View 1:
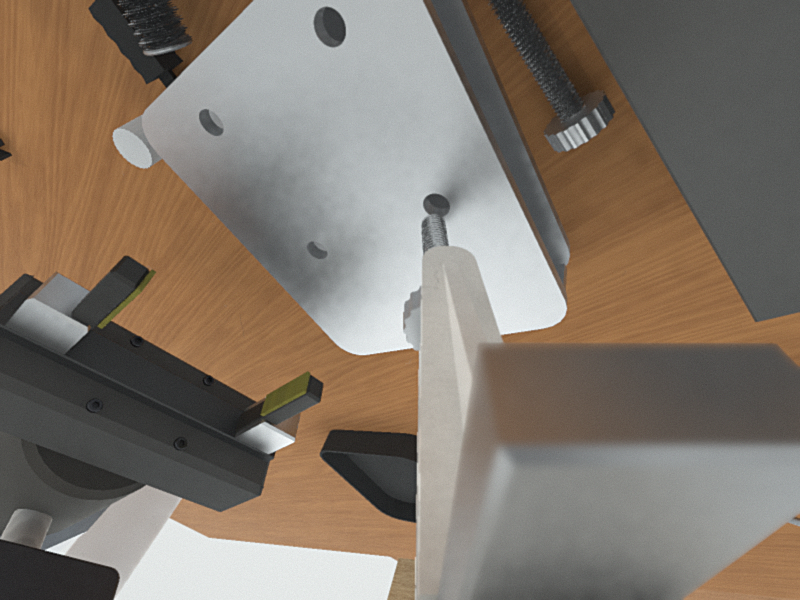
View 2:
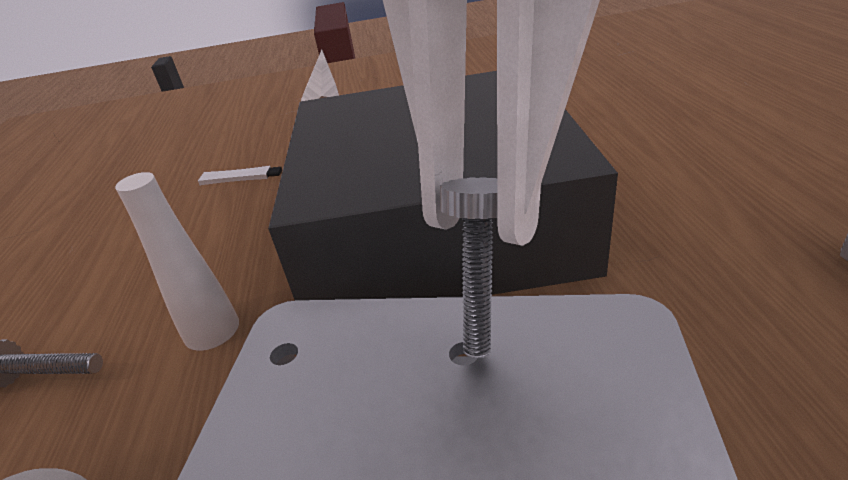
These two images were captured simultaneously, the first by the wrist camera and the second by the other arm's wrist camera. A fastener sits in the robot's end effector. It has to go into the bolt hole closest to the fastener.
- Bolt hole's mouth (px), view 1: (436, 205)
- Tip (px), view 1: (433, 224)
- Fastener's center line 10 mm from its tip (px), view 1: (435, 241)
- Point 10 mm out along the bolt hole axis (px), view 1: (428, 224)
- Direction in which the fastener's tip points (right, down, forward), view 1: [0.00, -0.63, 0.78]
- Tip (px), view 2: (476, 351)
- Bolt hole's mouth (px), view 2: (463, 353)
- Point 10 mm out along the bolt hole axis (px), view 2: (461, 329)
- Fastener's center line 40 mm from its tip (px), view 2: (477, 215)
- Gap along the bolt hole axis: 3.6 mm
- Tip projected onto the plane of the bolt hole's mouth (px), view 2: (477, 359)
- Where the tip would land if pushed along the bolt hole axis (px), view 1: (436, 218)

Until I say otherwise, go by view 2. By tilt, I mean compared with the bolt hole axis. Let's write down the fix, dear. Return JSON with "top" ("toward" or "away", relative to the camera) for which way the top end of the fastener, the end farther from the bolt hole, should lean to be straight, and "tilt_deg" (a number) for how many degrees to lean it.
{"top": "toward", "tilt_deg": 18.1}

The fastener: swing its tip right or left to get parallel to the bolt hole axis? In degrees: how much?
Right, 5.4°

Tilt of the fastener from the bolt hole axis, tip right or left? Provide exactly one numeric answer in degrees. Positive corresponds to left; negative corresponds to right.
5.4

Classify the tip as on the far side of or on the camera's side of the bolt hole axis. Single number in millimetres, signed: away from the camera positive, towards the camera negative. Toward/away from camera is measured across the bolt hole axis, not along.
-2.8

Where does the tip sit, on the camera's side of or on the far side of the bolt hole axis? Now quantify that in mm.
Camera's side, 2.8 mm
